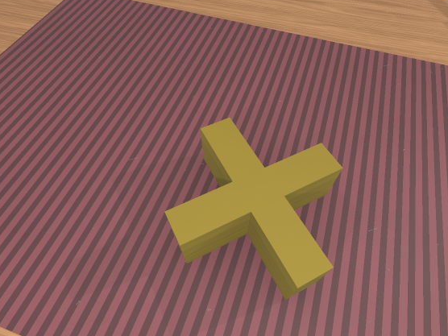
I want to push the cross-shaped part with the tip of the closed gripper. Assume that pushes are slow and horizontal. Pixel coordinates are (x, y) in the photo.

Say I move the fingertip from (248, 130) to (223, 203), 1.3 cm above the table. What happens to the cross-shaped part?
It slides, and turns counterclockwise by about 35° (seen from above).
